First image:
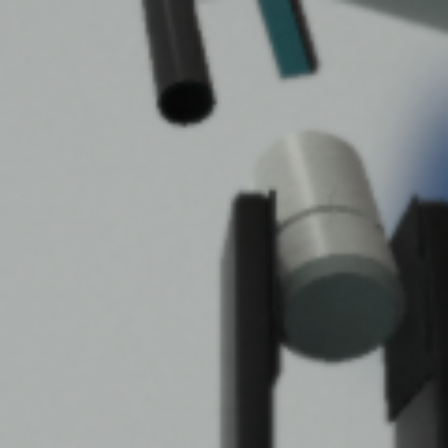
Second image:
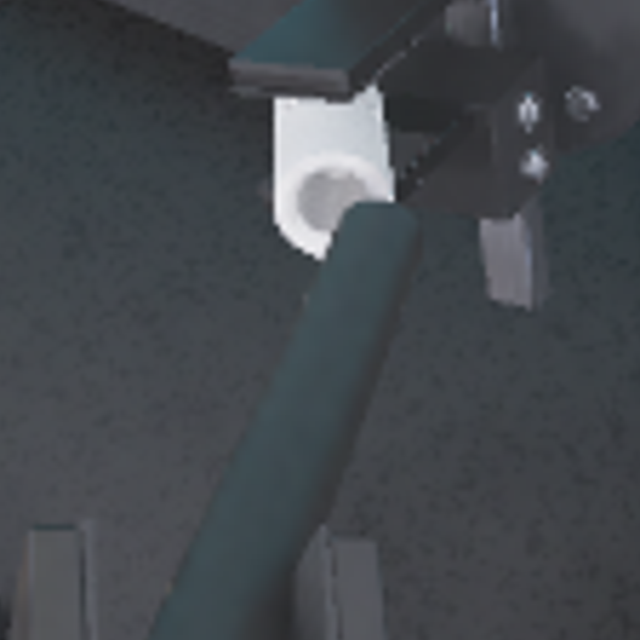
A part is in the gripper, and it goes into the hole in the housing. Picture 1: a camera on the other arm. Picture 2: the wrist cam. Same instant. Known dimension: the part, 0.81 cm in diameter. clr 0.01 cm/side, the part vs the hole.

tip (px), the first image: (186, 103)
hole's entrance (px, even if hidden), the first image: (308, 182)
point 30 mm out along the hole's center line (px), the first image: (281, 70)
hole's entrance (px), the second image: (334, 206)
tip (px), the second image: (379, 239)
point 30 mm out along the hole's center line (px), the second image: (341, 363)
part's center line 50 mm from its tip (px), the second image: (239, 582)
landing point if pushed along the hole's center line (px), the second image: (364, 94)
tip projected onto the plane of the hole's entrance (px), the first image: (194, 221)
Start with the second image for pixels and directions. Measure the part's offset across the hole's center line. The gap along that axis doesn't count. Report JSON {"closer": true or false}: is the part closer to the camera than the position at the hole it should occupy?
{"closer": true}
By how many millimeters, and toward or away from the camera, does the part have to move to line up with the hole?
13.1 mm away from the camera.
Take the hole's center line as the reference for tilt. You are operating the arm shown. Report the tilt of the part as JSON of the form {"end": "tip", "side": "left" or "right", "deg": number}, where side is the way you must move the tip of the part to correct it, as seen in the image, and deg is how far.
{"end": "tip", "side": "left", "deg": 12.6}
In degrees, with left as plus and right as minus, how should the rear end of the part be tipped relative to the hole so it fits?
-12.6°
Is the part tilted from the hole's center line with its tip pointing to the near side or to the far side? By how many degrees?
far side, 4.1 degrees
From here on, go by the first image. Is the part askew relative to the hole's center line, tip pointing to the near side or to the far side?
far side
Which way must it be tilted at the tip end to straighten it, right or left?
left
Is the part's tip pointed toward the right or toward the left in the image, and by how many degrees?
Toward the right, 2.8°
